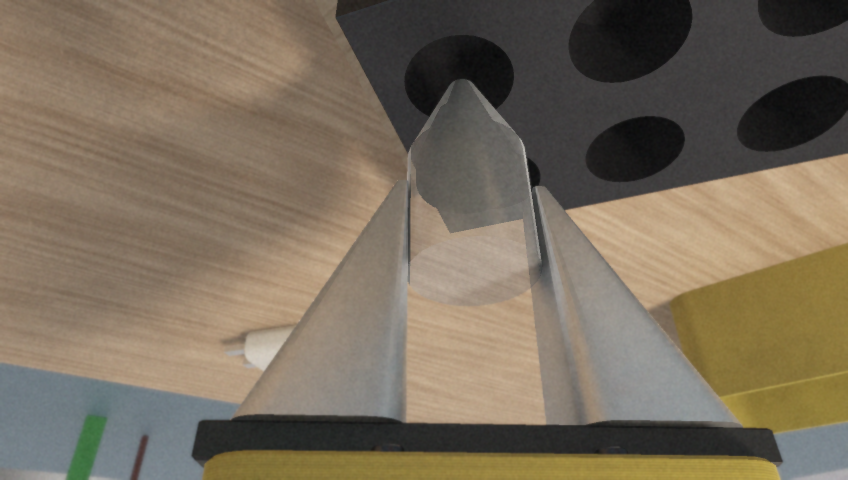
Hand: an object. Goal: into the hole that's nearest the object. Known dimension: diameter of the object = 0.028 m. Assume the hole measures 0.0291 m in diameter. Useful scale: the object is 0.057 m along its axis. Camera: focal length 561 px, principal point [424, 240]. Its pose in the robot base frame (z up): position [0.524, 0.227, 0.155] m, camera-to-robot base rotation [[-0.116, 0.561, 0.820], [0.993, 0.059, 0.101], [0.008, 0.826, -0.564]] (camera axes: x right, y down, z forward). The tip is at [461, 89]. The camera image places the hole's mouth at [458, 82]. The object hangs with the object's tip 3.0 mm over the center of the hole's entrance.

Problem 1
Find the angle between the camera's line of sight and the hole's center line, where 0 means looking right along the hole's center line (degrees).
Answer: 40
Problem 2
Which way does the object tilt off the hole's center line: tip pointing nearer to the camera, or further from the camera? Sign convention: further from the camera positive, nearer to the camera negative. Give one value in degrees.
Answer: 0
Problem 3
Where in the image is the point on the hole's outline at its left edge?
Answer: [404, 86]
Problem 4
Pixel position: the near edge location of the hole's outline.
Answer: [455, 35]
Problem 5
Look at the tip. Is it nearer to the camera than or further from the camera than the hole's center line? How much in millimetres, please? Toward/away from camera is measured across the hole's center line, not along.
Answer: 0 mm
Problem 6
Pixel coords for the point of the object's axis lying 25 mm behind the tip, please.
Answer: [466, 160]
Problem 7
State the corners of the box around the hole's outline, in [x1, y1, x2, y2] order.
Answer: [404, 34, 513, 122]
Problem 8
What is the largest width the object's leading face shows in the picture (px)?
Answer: 27
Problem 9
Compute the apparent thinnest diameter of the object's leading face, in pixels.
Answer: 21
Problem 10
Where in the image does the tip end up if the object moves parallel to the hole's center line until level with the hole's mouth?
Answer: [460, 82]
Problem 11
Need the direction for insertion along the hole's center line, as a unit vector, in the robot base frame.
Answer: [0.00, 0.00, -1.00]
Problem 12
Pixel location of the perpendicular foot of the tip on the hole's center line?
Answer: [459, 89]
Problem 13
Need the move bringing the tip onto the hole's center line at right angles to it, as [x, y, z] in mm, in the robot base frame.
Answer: [0.0, -0.5, 0.0]
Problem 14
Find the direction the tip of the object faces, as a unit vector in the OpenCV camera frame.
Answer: [-0.01, -0.83, 0.56]
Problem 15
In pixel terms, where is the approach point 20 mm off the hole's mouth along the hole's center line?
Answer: [462, 136]
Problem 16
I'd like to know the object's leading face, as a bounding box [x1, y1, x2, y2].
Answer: [448, 79, 474, 99]
